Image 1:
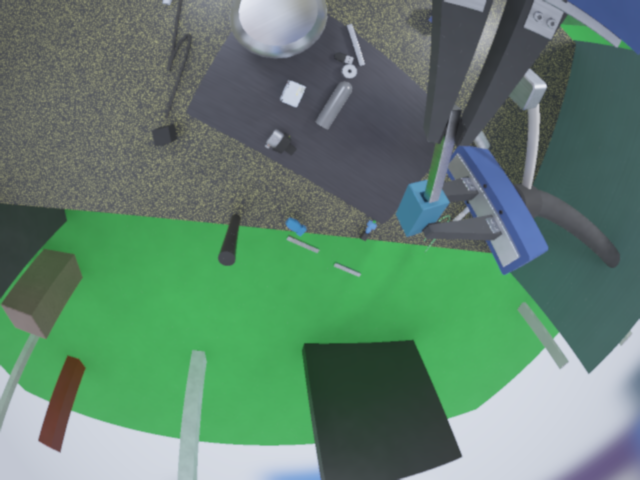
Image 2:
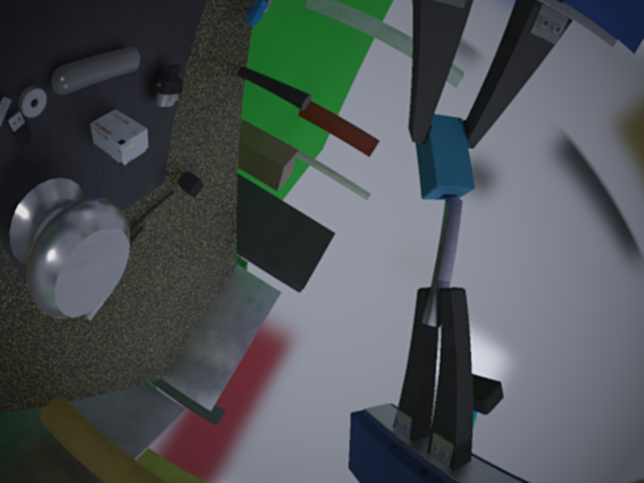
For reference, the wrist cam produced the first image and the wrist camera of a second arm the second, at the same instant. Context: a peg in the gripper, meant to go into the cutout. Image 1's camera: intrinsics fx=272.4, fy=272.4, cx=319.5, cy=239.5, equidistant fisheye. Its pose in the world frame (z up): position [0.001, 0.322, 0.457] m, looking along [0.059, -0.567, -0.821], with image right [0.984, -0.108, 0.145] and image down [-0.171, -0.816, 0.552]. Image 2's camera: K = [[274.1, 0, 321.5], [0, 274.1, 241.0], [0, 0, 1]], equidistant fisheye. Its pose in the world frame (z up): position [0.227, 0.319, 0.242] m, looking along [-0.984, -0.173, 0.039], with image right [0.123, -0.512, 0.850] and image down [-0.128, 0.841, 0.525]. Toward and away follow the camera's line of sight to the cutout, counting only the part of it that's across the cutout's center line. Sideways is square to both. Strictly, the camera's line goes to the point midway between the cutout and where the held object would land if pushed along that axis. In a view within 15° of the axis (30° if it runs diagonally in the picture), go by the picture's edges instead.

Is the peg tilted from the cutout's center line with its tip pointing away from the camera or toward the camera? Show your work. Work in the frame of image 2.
If it were straight, the peg would be seen about 75° from end-on
It's seen about 69° from end-on
Its back end leans 75 - 69 = 6° toward the camera, so its tip points away from the camera
=> away
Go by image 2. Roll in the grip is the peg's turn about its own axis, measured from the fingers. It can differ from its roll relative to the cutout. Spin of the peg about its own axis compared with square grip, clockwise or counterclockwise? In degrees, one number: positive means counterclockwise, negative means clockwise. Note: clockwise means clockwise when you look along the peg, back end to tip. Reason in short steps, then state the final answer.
Across its tip, its midline runs from (447, 198) to (460, 202)
Square in the fingers, that would run from (448, 197) to (458, 202)
So it's rolled about 19° counterclockwise
=> 19
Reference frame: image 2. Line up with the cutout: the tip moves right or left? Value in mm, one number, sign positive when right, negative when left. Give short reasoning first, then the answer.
Tip at (453, 200), cutout at (448, 196)
Gap along the axis ≈ 2.1 mm
Pushed straight in, it lands at (453, 196)
Its miss has a component of 5.5 px right
Scale that way ≈ 1.65 px/mm
Offset = 5.5 / 1.65 = 3.3 mm
=> -3.3
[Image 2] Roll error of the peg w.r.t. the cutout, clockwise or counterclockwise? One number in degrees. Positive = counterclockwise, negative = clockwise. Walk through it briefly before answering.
Across its tip, its midline runs from (447, 198) to (460, 202)
Matched to the cutout, that would run from (447, 198) to (460, 202)
So it's rolled about 0°
=> 0
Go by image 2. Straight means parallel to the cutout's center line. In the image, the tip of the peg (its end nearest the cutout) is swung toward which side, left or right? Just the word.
right
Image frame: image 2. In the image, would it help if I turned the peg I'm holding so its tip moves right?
No
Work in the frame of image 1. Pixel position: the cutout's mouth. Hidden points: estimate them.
(427, 196)
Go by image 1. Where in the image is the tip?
(431, 197)
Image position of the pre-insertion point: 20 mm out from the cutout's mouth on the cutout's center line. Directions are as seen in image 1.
(435, 180)
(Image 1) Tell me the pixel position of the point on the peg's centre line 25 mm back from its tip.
(438, 170)
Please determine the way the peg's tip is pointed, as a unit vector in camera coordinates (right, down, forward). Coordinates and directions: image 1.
[0.09, 0.61, 0.79]
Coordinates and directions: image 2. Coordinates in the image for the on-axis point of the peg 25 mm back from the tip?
(448, 241)
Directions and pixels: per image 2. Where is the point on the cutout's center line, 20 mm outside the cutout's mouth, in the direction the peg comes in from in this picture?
(451, 230)
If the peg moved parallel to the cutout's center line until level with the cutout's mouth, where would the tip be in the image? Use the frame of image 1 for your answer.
(430, 199)
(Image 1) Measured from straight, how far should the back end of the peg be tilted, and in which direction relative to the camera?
9°, toward the camera
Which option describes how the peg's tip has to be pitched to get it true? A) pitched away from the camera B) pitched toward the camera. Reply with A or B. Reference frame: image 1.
A
